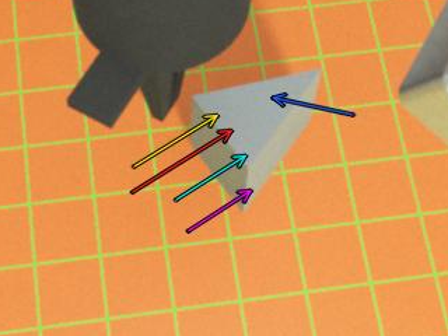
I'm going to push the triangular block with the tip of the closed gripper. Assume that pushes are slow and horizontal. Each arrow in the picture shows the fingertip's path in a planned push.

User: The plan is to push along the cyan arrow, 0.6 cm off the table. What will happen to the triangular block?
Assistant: It slides along with almost no turn.
